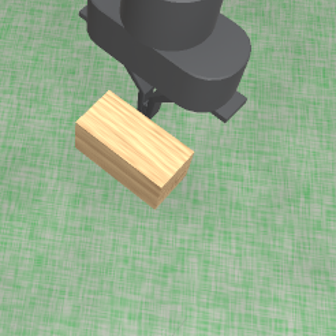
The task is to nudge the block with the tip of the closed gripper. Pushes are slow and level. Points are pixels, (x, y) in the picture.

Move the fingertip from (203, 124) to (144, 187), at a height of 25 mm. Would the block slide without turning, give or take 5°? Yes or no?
No
